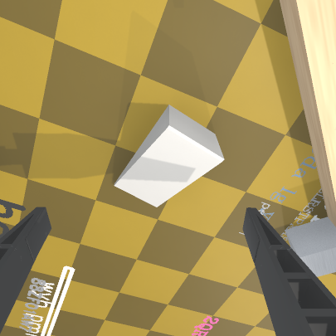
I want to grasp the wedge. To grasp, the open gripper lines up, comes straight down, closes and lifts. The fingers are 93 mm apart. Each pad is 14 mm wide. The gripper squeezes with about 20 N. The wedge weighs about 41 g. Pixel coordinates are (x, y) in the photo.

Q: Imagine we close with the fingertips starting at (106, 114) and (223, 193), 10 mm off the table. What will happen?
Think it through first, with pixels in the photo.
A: Way in: clear.
The fingers overlap it by 15 mm from their tips.
Width at the pads: 36 mm
Once gripped, the pads press on it head-on.
Weight: about 41 g
Center of mass: (170, 157), 0 mm horizontally from the middle of where it's gripped
The pads can hold that.
Answer: It's held firmly, and lifts cleanly.
